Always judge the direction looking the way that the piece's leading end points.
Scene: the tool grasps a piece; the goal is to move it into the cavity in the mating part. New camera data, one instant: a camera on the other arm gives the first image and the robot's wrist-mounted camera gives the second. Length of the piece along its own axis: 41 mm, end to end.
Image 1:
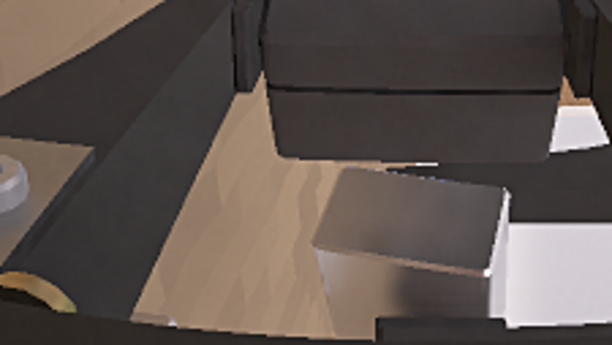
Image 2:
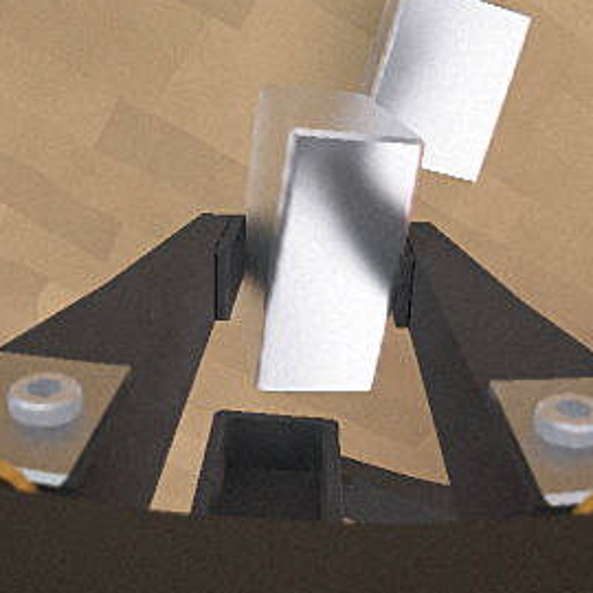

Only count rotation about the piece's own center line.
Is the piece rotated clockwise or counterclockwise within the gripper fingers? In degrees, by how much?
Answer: 13 deg counterclockwise
